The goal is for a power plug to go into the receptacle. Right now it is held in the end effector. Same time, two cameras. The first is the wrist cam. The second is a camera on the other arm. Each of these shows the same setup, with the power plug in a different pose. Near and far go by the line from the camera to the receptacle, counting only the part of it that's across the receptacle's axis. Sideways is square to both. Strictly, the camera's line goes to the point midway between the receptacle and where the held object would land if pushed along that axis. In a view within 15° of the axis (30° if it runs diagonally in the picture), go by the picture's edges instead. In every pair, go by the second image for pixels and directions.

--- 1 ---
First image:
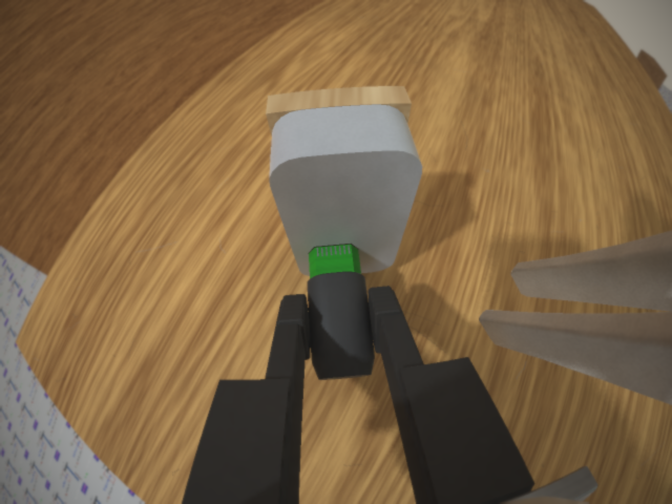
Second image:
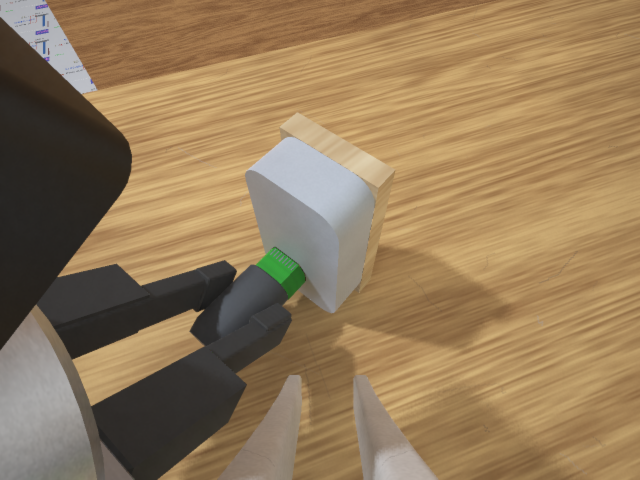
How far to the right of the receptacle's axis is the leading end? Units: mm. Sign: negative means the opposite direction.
0.0

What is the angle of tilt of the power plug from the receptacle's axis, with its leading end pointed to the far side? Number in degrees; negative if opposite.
0

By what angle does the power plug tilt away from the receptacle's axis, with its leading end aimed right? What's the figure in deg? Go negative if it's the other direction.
0

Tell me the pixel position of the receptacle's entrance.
(288, 262)

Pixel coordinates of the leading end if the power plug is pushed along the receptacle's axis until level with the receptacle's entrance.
(288, 262)

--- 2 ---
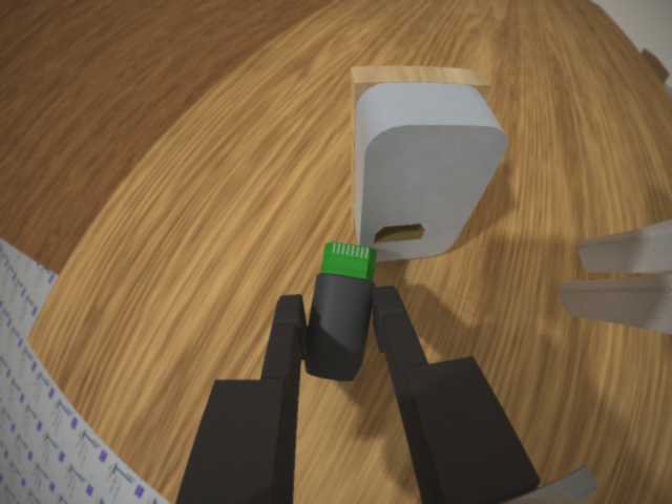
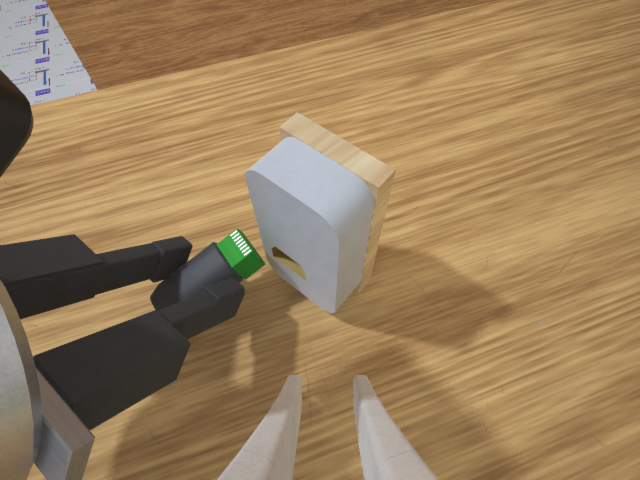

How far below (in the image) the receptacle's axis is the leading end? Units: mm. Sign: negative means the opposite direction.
-17.5

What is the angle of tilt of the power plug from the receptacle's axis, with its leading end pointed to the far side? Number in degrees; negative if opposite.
-20

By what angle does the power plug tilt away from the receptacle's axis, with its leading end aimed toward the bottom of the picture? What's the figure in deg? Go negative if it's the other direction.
7

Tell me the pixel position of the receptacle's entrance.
(288, 262)

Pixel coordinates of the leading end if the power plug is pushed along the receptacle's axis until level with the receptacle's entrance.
(256, 238)

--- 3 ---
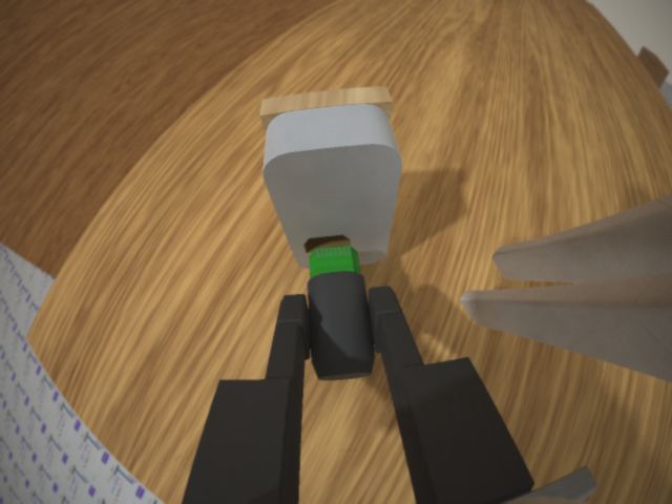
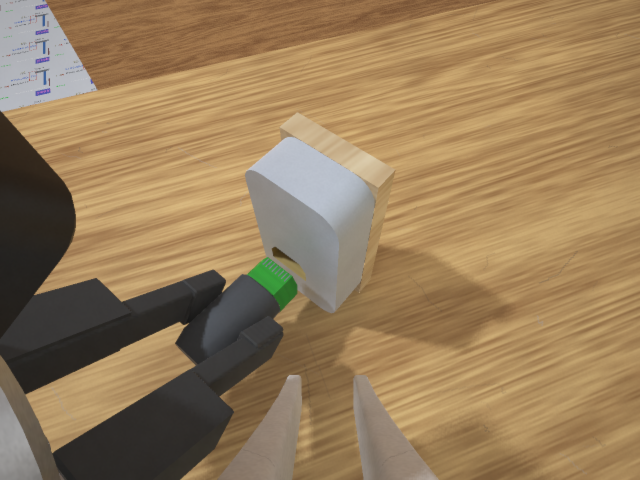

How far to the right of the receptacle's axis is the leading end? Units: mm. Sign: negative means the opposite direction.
0.9

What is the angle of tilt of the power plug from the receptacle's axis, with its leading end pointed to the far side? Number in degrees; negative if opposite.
4

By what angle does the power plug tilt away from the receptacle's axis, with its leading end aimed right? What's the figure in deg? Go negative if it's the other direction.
1

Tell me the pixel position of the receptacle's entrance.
(288, 262)

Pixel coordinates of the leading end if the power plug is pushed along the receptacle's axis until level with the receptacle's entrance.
(291, 261)

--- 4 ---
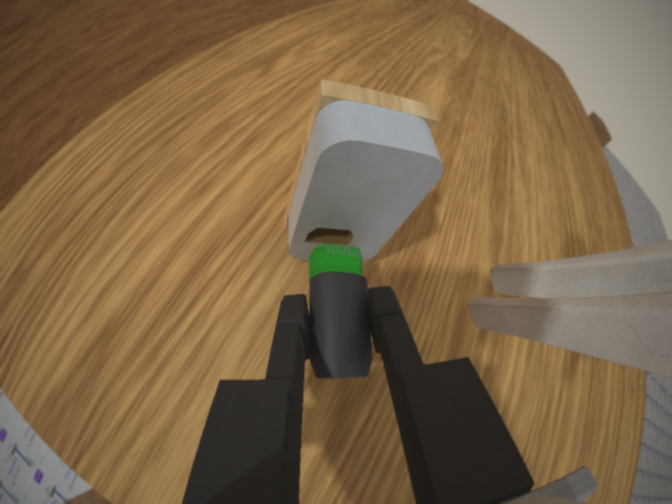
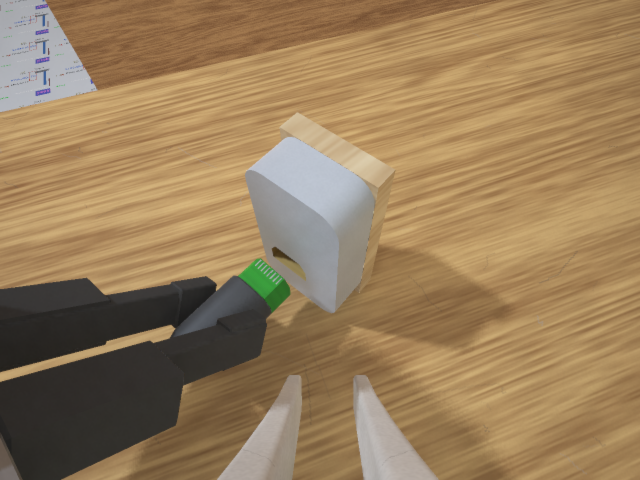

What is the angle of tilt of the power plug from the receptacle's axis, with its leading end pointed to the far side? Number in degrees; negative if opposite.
-2

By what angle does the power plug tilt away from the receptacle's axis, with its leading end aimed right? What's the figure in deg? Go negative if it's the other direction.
2

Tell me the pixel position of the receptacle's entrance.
(288, 262)

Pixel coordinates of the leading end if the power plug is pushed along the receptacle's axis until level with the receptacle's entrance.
(289, 258)

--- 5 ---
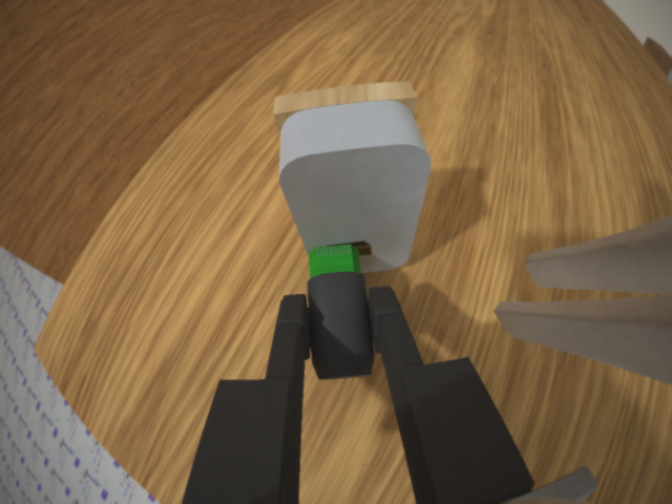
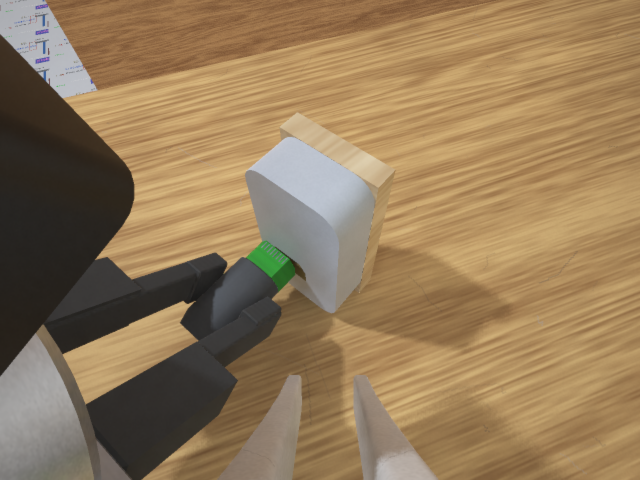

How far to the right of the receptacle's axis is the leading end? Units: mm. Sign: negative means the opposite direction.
-5.1

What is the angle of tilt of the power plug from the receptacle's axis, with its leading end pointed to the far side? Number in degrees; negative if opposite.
-1

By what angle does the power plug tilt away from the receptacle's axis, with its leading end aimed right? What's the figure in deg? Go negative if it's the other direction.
0

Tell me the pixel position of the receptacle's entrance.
(288, 262)

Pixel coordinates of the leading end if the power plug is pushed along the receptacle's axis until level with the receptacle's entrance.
(279, 255)
